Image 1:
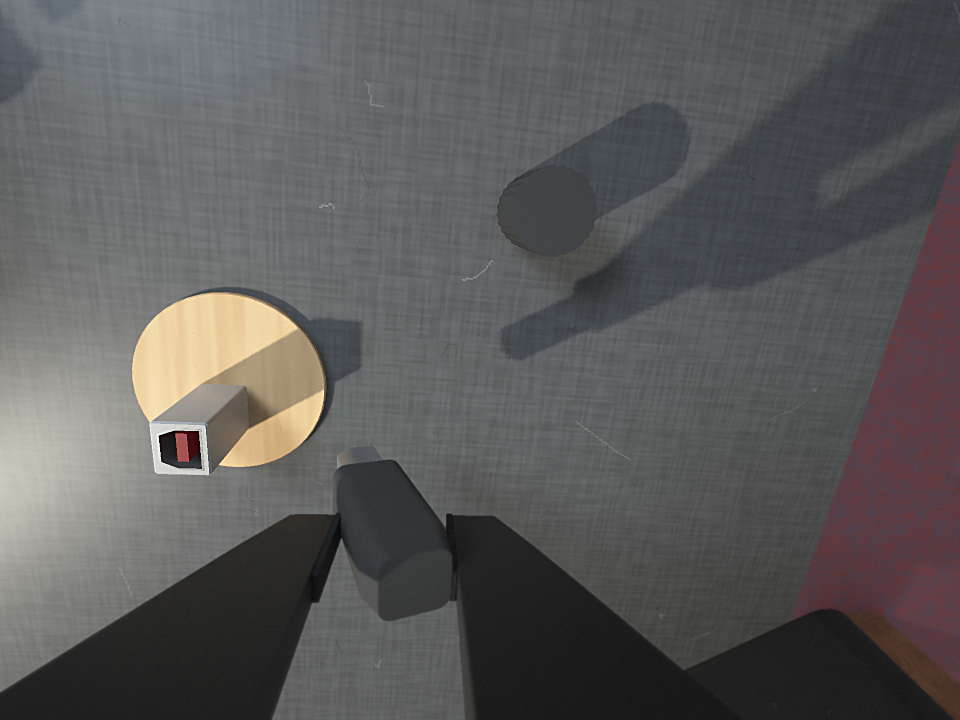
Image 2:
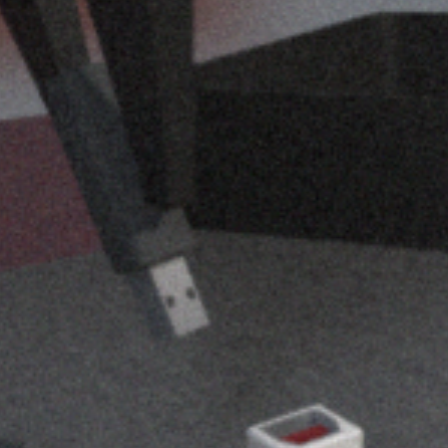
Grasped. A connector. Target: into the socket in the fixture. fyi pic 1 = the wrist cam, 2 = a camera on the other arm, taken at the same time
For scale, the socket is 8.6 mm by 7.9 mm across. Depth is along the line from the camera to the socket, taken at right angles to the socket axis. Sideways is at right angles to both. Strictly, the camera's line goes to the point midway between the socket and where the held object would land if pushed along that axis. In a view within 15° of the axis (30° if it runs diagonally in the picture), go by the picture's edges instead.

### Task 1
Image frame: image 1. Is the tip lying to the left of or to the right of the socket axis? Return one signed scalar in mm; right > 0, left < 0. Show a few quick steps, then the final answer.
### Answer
Tip at [355, 465], socket at [180, 449]
Gap along the axis ≈ 3.6 mm
Pushed straight in, it lands at [357, 456]
Its miss has a component of 153.0 px right
Scale that way ≈ 4.92 px/mm
Offset = 153.0 / 4.92 = 31.1 mm
Answer: 31.1
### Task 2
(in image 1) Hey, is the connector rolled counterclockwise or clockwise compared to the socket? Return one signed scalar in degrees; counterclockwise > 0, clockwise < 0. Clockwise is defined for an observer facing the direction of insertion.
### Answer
1
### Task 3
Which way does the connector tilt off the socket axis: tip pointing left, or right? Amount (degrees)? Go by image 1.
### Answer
11° left
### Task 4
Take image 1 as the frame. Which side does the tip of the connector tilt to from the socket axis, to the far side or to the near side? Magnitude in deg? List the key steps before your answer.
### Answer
Tip at [355, 465]
30 mm back along its center line: [391, 536]
If it were straight, that would be at [326, 565]
The difference has a component of 48.9 px to the near side
At about 6.0 px/mm, that's 48.9 / 6.0 = 8.2 mm
Its back end leans asin(8.2 / 30) = 16° that way, so its tip points to the far side
Answer: 16° to the far side
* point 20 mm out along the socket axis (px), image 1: [122, 505]
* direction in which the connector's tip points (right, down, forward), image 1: [-0.40, -0.16, 0.90]
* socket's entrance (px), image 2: [303, 428]
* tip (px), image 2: [184, 332]
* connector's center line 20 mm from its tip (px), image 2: [136, 212]
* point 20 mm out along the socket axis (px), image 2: [292, 292]
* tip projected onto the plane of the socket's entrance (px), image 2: [187, 353]
